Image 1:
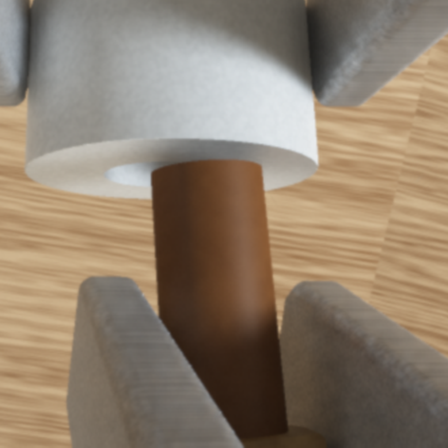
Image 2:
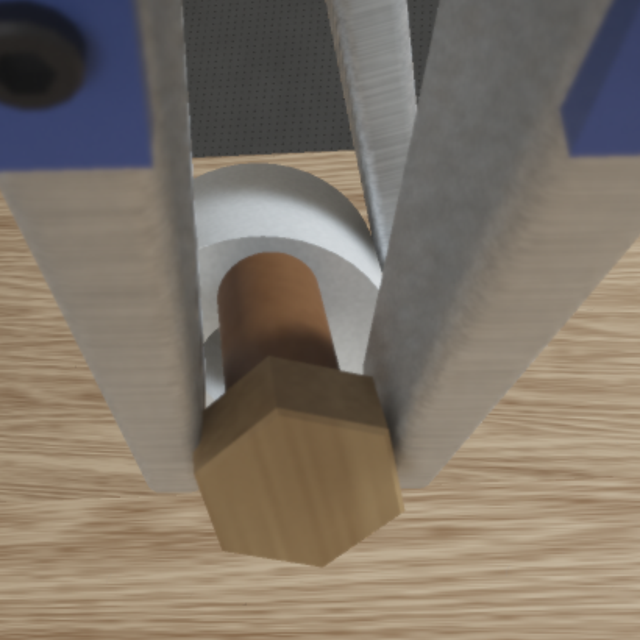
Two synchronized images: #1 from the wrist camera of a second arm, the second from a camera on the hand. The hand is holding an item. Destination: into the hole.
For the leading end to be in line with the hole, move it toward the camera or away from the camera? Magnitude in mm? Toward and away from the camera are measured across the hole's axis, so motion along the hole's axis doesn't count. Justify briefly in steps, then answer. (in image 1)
Image 1: leading end at (205, 171), hole at (167, 175)
Image 2: leading end at (268, 297), hole at (258, 366)
Let g be the gap along the axis, d the offset away from image 1's camera, and s the offset to the right in image 1
s ≈ 4.9 mm
In image 1 it looks -0.4 mm out along the axis: 0.98 g + 0.2 d = -0.4
In image 2 it looks -8.8 mm out along the axis: 0.57 g + 0.79 d - 0.21 s = -8.8
Solving: g = 1.9 mm, d = -11.2 mm
=> Away, 11.2 mm

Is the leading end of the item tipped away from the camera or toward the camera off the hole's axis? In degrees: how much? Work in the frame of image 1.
Toward, 1 degree

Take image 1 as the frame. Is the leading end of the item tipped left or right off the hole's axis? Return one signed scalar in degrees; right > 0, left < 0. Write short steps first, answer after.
Leading end at (205, 171)
20 mm back along its center line: (219, 347)
If it were straight, that would be at (211, 347)
The difference has a component of 8.0 px right
At about 8.96 px/mm, that's 8.0 / 8.96 = 0.9 mm
Its tail end leans asin(0.9 / 20) = 3° that way, so its leading end points left
=> -3
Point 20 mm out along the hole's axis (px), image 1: (169, 332)
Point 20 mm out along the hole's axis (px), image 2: (263, 459)
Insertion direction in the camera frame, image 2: [0.01, -0.60, 0.80]
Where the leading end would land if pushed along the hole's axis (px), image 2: (267, 289)
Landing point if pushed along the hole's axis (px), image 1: (205, 155)

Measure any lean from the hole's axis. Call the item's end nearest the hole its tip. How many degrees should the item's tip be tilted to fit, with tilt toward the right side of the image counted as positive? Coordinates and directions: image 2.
3°

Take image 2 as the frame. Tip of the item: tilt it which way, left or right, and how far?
3° to the right

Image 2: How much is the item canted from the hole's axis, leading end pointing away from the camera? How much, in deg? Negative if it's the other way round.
0

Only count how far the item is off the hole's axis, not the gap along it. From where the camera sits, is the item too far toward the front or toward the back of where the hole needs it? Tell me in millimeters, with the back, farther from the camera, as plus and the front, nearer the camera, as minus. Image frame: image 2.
-12.1 mm

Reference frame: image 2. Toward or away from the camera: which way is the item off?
Toward the camera
